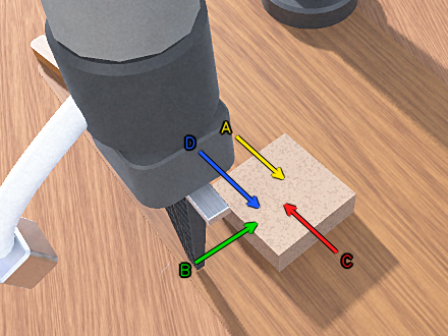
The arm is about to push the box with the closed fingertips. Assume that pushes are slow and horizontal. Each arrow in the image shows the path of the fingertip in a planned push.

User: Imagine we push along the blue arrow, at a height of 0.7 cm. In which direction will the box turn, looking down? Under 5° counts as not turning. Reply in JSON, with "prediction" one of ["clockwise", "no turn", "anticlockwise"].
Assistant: {"prediction": "anticlockwise"}
